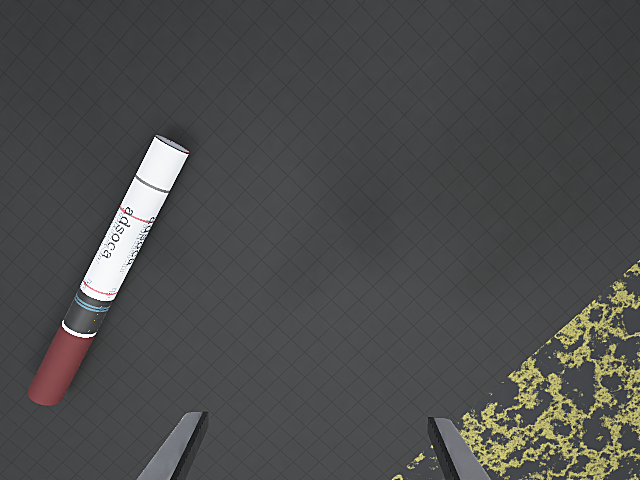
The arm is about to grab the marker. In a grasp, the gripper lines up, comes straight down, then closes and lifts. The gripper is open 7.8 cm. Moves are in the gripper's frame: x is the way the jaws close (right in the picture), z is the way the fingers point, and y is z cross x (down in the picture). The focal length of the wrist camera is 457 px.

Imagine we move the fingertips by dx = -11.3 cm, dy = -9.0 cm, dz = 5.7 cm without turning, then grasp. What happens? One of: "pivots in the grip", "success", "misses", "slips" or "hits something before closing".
hits something before closing

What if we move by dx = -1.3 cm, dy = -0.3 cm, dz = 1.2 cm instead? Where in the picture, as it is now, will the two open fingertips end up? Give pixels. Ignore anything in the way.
(183, 392) and (387, 396)

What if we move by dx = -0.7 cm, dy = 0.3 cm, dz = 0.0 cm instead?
(190, 426) and (407, 431)

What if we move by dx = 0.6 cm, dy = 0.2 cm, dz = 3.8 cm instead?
(244, 374) and (421, 379)

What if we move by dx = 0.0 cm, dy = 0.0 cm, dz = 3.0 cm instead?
(226, 379) and (411, 383)

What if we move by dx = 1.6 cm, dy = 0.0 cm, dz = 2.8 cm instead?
(263, 382) and (450, 386)

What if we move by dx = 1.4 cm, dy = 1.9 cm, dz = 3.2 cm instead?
(260, 419) and (441, 424)

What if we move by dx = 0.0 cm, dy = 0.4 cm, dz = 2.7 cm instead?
(225, 391) and (412, 395)

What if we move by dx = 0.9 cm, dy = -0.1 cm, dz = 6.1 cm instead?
(257, 349) and (417, 352)
